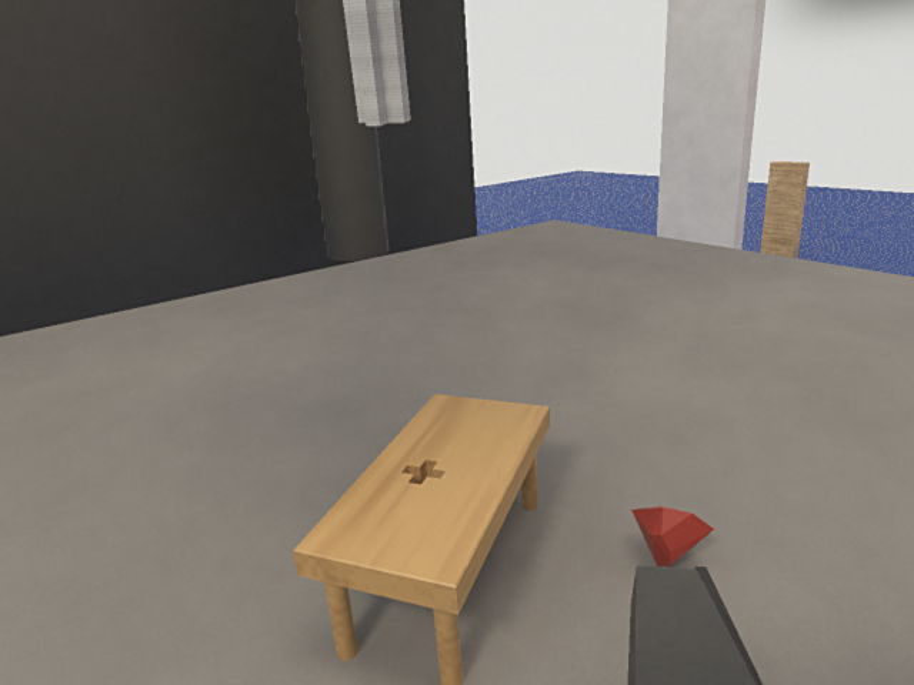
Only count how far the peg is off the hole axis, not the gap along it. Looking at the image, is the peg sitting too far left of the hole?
Yes

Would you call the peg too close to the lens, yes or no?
Yes

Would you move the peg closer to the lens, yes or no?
No

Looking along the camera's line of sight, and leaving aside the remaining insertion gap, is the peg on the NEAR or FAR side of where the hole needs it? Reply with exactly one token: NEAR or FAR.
NEAR

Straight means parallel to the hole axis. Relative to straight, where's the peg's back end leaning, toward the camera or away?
It's leaning toward the camera.

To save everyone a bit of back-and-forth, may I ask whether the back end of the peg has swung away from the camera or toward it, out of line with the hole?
Toward
